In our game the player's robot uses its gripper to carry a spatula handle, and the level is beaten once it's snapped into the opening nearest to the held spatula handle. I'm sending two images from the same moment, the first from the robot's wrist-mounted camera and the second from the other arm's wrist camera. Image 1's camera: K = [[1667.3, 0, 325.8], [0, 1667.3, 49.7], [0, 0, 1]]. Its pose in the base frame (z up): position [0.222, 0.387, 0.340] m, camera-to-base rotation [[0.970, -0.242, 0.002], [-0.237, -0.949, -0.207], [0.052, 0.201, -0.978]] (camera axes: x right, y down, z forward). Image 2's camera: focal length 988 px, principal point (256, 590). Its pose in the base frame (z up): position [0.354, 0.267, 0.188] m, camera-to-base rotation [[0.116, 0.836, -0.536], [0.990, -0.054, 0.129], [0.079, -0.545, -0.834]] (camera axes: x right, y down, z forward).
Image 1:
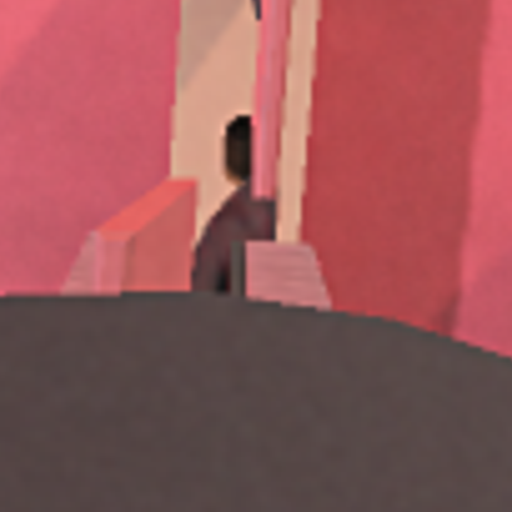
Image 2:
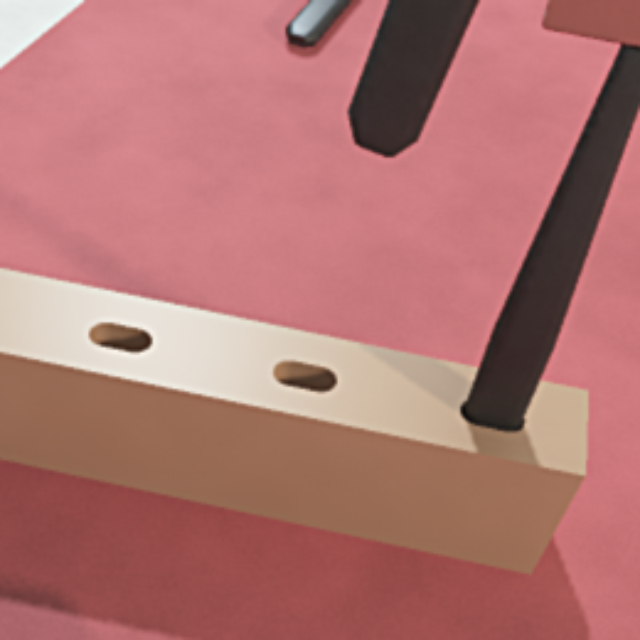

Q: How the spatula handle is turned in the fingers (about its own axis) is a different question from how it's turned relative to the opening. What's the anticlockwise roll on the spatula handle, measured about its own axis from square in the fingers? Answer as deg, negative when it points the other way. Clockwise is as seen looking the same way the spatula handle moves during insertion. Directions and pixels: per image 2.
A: -1
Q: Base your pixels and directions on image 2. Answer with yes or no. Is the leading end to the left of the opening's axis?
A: no
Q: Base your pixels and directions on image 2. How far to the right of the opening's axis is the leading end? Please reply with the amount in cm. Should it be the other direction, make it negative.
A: 0.52
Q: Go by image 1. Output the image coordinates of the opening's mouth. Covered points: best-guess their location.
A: (244, 151)
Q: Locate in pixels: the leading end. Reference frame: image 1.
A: (258, 212)
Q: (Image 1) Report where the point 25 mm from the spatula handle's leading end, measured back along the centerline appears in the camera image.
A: (246, 231)
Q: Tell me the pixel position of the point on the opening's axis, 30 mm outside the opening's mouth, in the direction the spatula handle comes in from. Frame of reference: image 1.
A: (245, 196)
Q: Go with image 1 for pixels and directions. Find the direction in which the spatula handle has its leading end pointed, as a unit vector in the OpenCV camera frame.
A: [0.03, -0.01, 1.00]
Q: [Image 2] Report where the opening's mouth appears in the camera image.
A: (304, 376)
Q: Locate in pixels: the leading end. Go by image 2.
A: (374, 147)
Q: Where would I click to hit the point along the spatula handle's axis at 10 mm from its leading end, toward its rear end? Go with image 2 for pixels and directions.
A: (397, 89)
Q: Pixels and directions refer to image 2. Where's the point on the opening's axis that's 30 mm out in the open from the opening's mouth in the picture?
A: (323, 261)
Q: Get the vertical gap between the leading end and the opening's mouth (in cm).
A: 5.58
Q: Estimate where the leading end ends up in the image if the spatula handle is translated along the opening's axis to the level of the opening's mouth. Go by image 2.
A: (327, 386)
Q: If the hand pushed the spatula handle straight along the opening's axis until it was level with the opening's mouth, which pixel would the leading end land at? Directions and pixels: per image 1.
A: (255, 124)
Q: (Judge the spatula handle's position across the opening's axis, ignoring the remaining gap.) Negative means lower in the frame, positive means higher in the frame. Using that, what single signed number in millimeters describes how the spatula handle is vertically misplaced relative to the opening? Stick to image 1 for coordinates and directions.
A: +5.1 mm
